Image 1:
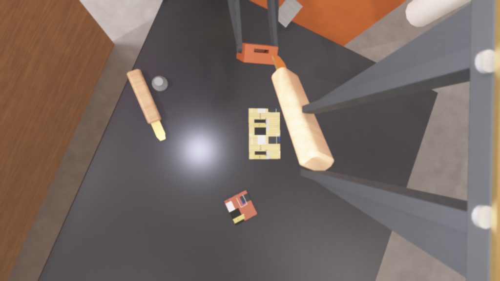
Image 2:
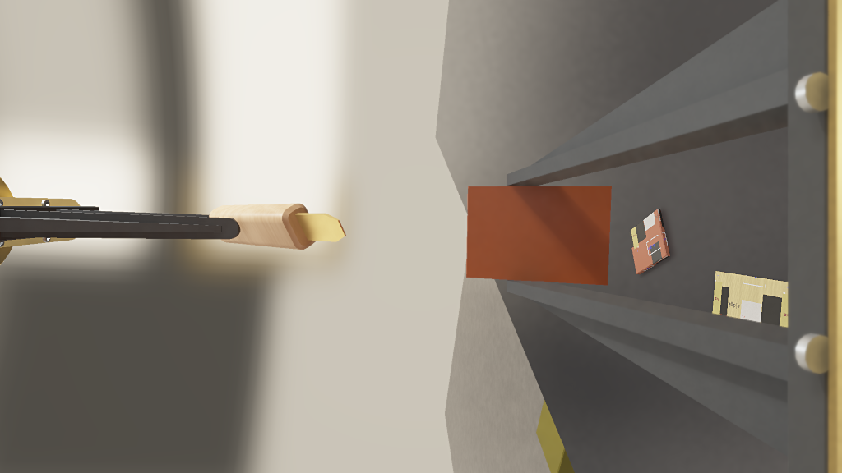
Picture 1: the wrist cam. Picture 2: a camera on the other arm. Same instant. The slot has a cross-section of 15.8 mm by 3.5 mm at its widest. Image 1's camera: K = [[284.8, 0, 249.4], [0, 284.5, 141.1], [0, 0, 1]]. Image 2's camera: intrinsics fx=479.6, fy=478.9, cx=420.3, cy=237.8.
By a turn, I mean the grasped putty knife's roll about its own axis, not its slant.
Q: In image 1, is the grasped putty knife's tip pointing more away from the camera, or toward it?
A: away
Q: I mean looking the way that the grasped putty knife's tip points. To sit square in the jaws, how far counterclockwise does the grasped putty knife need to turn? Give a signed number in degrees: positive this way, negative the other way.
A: +27.2
